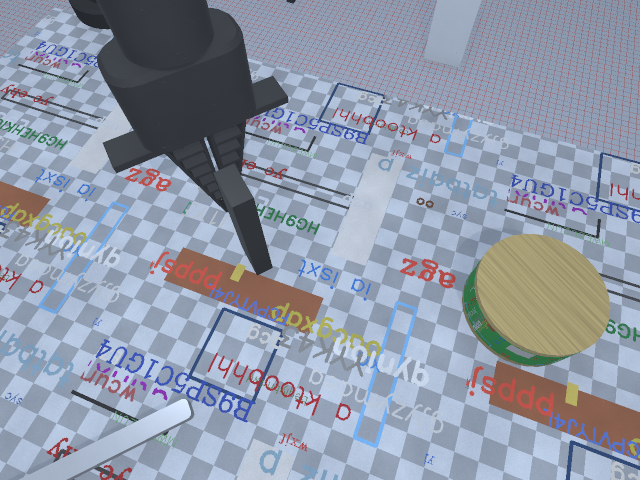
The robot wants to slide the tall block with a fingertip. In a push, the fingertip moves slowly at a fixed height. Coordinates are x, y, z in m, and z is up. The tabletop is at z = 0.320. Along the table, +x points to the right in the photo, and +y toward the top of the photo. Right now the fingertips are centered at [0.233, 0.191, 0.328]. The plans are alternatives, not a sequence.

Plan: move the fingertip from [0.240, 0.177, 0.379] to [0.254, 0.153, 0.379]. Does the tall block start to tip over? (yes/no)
yes

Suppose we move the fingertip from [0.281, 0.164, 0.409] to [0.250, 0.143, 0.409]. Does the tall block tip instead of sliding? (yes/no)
yes

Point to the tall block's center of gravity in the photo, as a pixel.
[247, 226]
